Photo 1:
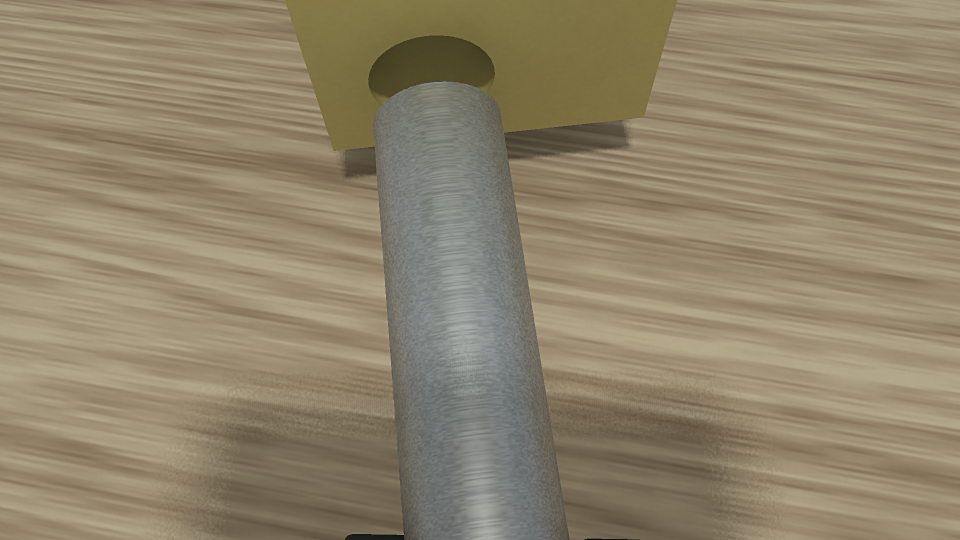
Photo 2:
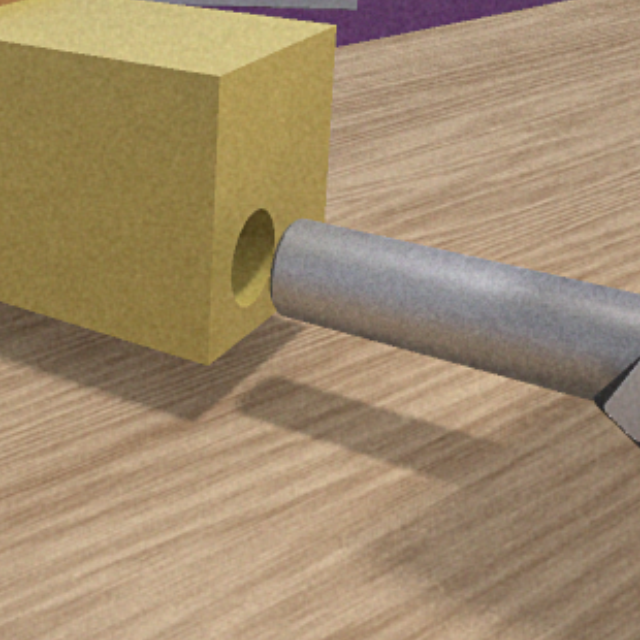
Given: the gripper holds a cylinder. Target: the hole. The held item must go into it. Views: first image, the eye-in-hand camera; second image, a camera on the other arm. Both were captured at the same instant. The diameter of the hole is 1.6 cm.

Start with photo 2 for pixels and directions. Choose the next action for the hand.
It's lined up and straight, so guide it straight in.
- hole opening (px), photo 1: [432, 80]
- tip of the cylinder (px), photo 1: [436, 117]
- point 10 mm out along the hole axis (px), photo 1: [439, 145]
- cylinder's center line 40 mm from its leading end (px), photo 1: [474, 439]
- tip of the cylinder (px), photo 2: [288, 265]
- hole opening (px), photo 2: [253, 257]
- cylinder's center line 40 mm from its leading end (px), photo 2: [560, 333]
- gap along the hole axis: 5.9 mm
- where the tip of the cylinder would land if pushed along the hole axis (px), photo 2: [253, 257]
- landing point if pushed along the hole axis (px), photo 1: [432, 79]
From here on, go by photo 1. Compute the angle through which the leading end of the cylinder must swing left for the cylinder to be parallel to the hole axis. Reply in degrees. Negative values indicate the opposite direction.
0
